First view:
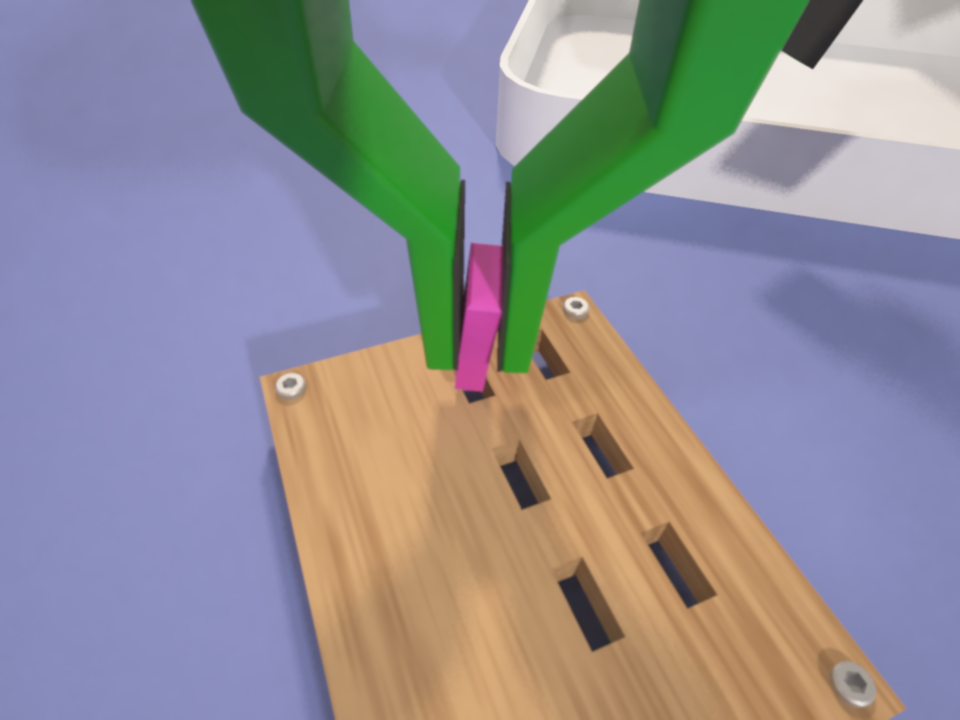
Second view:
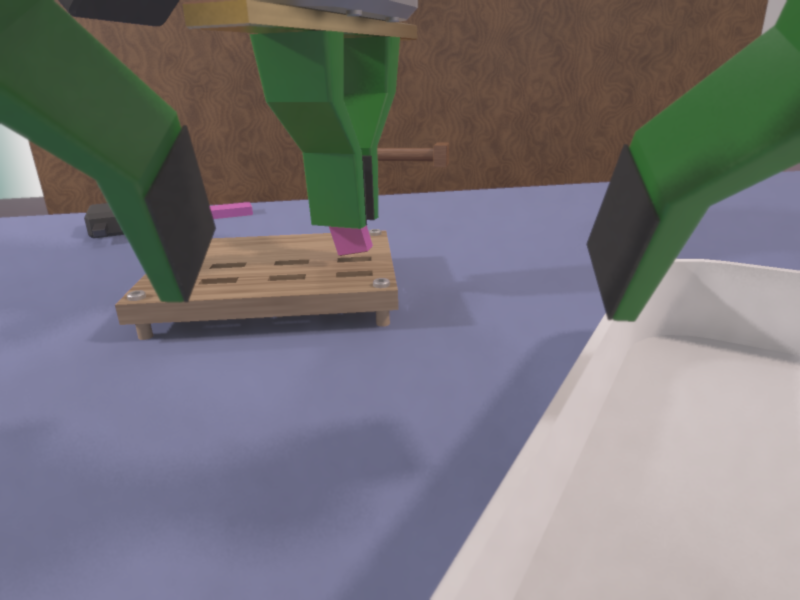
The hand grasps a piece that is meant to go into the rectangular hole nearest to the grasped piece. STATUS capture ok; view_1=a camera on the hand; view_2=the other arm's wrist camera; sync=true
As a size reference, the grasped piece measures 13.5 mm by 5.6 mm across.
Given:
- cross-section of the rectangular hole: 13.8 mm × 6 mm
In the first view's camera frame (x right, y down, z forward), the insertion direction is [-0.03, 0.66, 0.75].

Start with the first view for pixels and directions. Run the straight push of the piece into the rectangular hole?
No. Swing the piece's back end 4.2° left and 13.2° farther from the camera, pivoting on its lower end. Twist it 24.0° counterclockwise, as seen from its back end. Shift the piece 1 mm closer to the camera. Then push it straight in.
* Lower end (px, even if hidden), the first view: (470, 362)
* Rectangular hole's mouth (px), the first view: (469, 375)
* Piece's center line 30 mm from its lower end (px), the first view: (485, 276)
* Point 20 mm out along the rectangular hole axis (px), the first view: (471, 305)
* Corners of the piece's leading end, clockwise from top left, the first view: (461, 335), (481, 337), (479, 389), (457, 387)
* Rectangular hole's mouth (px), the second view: (354, 259)
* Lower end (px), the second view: (355, 251)
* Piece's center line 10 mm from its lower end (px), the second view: (348, 228)
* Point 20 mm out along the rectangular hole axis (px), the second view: (351, 210)
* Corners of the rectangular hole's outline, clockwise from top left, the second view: (337, 257), (371, 256), (371, 260), (337, 262)
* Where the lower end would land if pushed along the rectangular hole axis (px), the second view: (356, 259)
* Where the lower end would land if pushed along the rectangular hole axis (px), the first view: (469, 372)
